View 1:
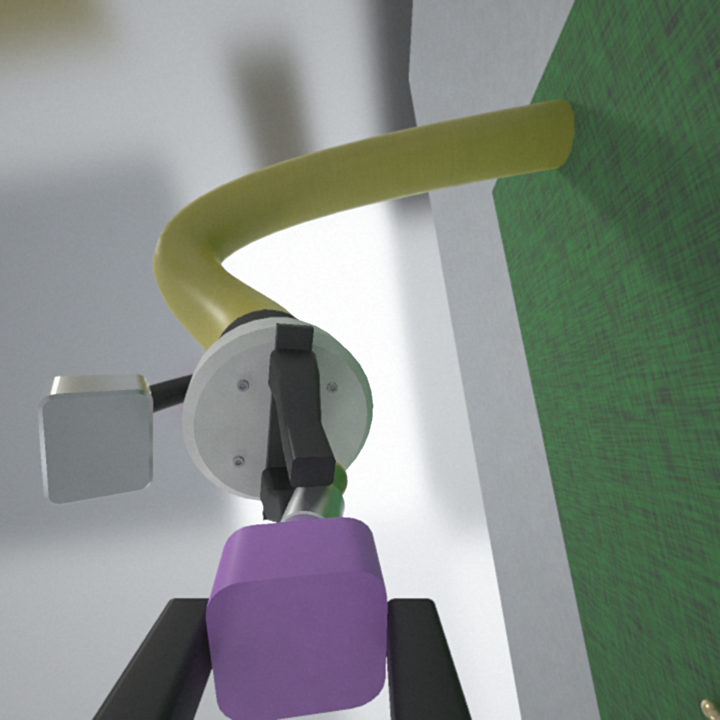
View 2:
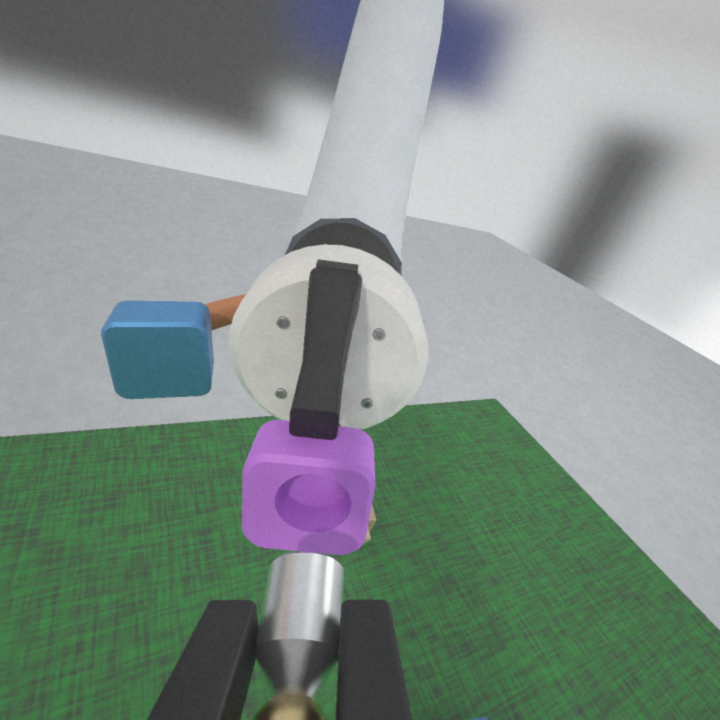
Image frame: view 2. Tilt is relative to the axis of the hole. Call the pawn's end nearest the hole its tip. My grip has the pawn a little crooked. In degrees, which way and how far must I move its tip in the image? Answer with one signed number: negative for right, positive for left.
-1.6°

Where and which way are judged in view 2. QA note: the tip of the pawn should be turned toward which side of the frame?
Right

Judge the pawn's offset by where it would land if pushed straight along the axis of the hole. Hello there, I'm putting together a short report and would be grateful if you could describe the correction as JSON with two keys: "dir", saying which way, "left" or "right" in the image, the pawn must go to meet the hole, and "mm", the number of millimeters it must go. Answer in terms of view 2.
{"dir": "left", "mm": 1}

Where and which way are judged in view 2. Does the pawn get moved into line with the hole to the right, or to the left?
left

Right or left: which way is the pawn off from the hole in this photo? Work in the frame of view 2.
It's off to the right.

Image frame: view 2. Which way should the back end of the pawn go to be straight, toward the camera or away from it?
Toward the camera, by 13.1°.

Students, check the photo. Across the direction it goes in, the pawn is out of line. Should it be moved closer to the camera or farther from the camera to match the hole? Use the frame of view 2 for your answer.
Closer

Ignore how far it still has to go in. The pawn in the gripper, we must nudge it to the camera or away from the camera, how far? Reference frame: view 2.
To the camera, 3 mm.

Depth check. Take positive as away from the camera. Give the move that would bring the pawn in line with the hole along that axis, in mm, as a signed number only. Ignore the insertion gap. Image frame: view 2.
-3
